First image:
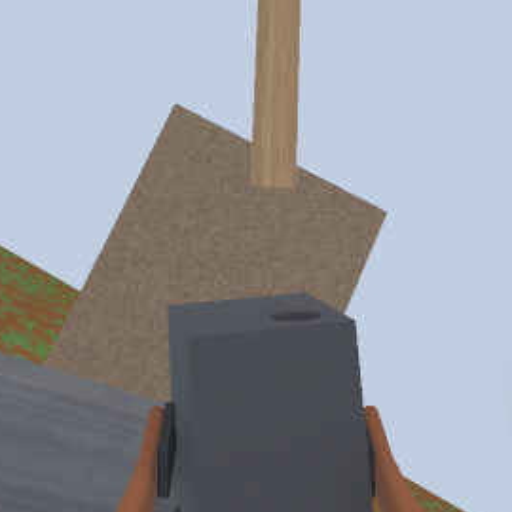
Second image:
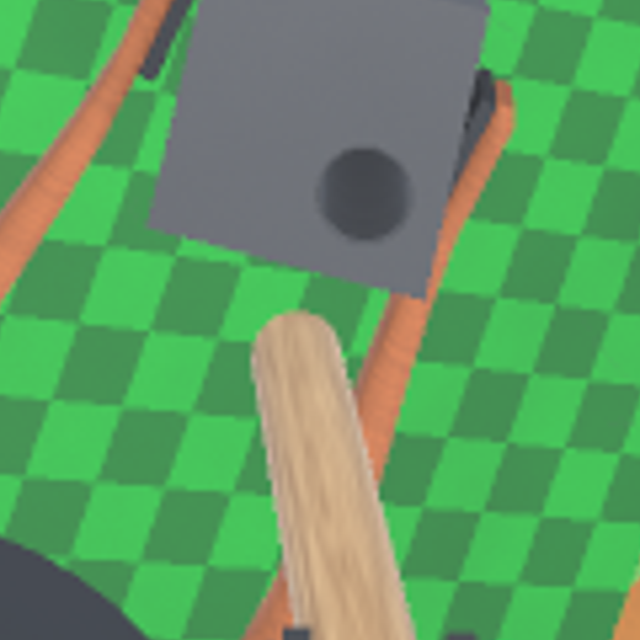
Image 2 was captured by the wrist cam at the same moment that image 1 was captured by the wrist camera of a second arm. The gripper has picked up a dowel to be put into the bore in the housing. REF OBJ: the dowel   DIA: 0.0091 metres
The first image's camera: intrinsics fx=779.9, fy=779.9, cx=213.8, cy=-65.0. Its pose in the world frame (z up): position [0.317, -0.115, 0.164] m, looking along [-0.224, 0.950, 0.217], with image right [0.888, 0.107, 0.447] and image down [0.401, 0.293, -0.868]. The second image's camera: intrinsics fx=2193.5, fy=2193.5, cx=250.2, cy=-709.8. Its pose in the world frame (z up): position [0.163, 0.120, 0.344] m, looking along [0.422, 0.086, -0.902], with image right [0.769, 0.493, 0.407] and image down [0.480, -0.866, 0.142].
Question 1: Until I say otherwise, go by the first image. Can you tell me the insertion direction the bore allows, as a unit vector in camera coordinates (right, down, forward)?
[0.05, 0.96, -0.26]
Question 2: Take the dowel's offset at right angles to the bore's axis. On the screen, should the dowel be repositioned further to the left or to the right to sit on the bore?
It should be repositioned further to the right.
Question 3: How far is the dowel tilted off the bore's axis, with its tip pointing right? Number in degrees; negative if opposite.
-6.2
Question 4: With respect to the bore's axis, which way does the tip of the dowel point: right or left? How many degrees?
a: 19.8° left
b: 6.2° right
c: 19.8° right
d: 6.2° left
d
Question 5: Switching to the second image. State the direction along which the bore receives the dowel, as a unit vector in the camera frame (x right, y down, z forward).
[0.04, 0.08, 1.00]
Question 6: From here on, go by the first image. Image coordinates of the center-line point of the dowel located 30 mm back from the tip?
(278, 36)
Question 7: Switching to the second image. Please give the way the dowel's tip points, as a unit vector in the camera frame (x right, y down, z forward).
[-0.07, 0.06, 1.00]
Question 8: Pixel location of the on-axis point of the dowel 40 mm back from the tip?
(338, 558)
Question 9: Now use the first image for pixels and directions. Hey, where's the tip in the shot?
(273, 186)
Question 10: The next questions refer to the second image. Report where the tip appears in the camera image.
(296, 357)
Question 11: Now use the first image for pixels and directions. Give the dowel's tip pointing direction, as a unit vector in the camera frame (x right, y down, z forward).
[-0.06, 0.95, -0.29]
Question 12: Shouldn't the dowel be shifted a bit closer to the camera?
No
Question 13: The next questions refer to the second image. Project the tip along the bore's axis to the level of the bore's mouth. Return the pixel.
(301, 266)
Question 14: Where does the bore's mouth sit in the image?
(364, 196)
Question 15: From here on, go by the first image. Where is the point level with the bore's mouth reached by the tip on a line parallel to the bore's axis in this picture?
(283, 327)
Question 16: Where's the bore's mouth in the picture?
(295, 315)
